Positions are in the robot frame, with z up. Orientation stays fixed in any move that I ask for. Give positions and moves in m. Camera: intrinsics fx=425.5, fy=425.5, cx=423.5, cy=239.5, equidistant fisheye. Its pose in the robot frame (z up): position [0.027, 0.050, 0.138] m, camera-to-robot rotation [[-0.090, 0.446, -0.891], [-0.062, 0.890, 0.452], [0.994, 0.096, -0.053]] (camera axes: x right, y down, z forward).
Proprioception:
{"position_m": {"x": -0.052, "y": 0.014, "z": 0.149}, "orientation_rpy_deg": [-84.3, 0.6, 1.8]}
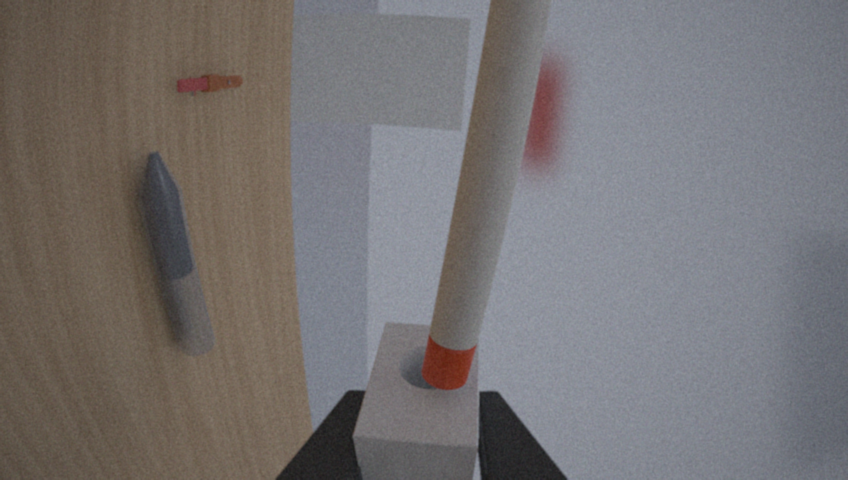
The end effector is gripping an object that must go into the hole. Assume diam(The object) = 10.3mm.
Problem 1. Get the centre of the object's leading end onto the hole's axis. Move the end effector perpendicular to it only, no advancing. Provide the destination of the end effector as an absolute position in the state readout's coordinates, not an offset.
{"x": -0.059, "y": 0.014, "z": 0.146}
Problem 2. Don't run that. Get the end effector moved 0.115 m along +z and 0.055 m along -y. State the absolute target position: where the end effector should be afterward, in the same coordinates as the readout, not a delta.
{"x": -0.052, "y": -0.041, "z": 0.264}
